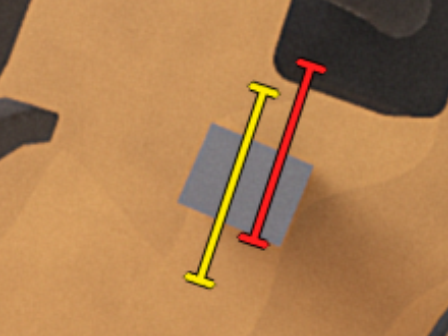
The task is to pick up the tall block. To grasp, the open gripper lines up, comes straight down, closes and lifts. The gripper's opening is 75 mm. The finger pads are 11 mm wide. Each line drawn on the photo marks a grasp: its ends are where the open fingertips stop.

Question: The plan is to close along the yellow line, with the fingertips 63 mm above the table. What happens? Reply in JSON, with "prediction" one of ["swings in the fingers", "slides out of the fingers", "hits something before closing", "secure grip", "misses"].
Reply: {"prediction": "secure grip"}
